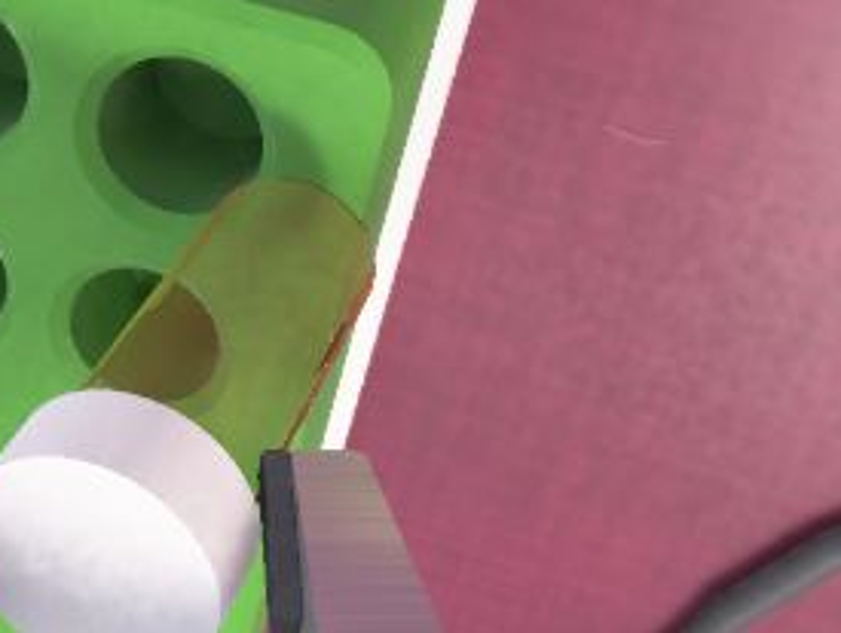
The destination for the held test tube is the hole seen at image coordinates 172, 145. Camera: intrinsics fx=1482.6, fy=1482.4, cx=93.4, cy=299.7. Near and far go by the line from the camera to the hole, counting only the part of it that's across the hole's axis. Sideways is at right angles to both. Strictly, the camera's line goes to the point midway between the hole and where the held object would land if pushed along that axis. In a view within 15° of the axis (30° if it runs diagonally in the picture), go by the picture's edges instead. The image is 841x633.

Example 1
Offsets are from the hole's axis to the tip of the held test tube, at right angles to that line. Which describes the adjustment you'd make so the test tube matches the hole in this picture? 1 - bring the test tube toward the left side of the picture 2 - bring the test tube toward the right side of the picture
1
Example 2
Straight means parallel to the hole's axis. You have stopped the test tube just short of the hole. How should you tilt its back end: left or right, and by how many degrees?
Right, 3°
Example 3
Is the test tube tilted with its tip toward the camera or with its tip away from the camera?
It's tilted 2° with its tip toward the camera.
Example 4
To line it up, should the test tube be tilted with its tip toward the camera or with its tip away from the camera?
Tilt it 2° with its tip away from the camera.
